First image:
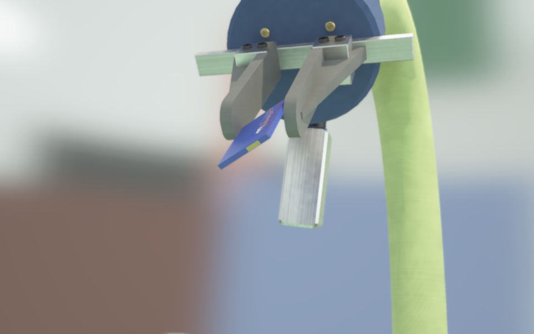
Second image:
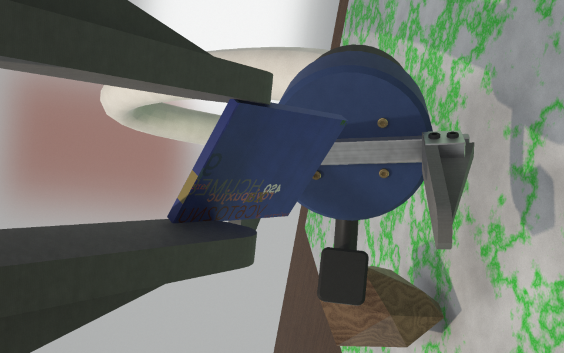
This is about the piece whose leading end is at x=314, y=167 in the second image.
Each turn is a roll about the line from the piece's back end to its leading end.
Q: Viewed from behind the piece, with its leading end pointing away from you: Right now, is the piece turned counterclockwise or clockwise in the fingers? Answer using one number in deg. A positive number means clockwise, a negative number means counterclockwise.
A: 30
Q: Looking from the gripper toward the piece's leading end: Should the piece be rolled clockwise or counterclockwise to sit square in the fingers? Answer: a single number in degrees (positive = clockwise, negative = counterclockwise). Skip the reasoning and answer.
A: -30
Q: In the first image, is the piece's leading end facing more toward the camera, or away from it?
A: Toward
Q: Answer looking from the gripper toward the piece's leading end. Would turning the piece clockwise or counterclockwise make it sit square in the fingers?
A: Counterclockwise
